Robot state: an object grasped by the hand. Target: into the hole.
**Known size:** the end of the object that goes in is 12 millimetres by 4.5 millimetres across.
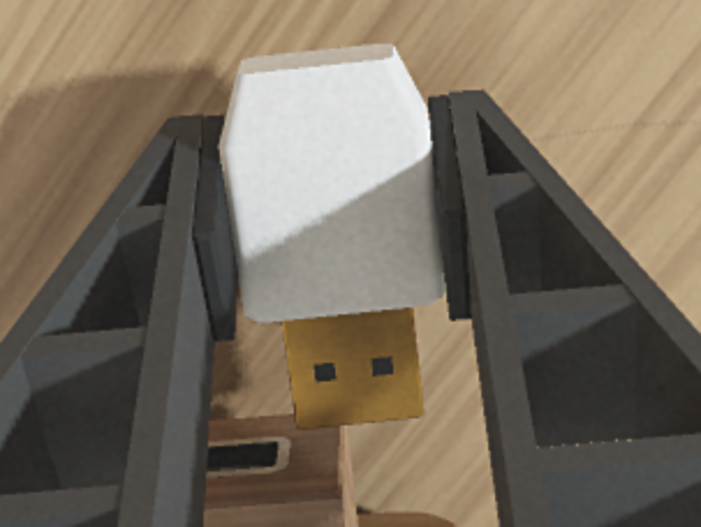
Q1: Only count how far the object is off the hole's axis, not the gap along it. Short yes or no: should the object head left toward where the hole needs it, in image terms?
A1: Yes
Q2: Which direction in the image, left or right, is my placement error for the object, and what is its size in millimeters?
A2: Right, 14.4 mm
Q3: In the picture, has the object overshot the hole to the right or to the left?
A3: It has overshot to the right.
